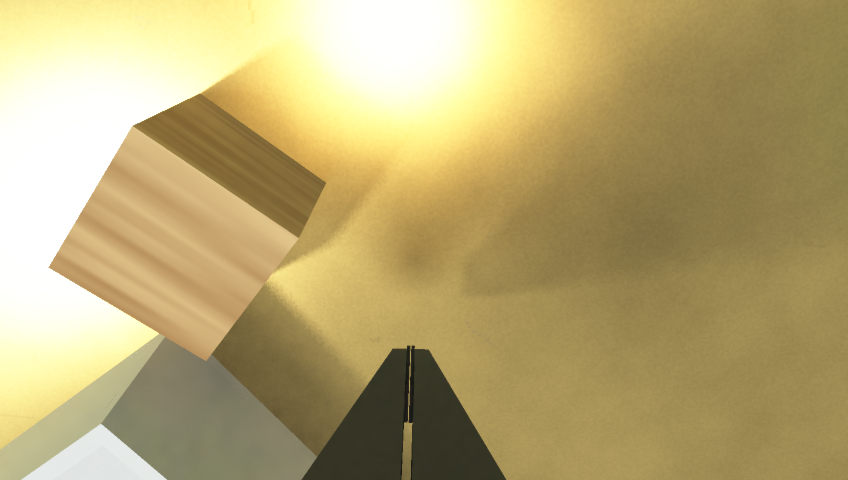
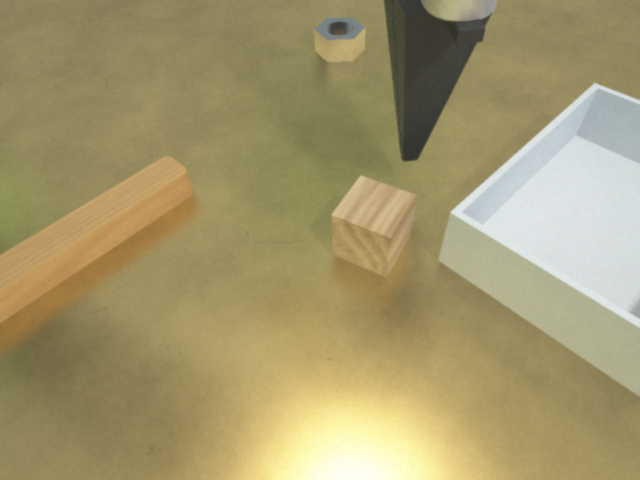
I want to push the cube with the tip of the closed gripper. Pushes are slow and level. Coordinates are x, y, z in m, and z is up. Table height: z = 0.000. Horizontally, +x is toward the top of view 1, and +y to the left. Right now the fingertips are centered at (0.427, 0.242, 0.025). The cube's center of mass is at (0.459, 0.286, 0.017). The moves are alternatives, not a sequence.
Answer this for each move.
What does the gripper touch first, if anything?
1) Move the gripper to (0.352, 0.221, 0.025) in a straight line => Nothing
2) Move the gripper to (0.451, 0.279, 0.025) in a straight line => The cube
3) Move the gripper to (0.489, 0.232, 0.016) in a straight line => Nothing
